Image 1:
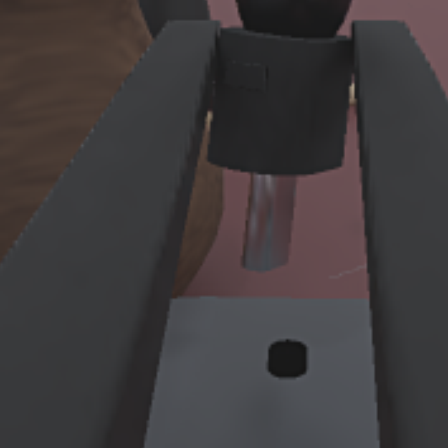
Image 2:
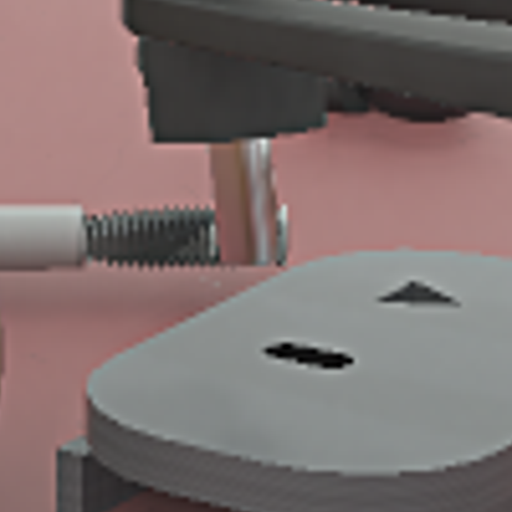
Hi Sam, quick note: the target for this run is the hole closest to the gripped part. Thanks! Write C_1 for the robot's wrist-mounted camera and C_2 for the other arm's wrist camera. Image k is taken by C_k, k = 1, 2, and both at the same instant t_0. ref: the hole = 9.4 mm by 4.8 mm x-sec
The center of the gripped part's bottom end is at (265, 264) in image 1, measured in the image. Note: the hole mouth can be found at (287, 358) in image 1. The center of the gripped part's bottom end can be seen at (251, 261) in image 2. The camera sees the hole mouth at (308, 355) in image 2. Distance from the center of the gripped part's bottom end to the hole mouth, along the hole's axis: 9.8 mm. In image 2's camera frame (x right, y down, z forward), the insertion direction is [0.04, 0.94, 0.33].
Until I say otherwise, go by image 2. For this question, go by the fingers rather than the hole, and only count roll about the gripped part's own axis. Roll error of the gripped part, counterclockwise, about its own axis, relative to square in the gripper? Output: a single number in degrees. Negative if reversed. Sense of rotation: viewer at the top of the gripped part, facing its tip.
-26

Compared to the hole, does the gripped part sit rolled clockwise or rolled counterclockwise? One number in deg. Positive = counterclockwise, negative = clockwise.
-27

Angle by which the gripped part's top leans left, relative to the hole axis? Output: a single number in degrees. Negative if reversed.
8

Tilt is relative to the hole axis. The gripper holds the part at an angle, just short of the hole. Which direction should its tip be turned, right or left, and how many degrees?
Left, 8 degrees

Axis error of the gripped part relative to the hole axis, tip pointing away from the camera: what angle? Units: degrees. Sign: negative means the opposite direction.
-10

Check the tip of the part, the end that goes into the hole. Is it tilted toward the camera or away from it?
Toward the camera
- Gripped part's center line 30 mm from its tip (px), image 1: (290, 22)
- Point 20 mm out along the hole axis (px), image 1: (290, 203)
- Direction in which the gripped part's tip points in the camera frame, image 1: [-0.11, 0.99, 0.01]
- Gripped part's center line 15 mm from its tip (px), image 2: (235, 111)
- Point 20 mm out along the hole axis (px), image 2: (315, 162)
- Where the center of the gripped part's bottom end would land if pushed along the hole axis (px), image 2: (249, 354)
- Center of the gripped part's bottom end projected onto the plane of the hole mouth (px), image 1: (264, 337)
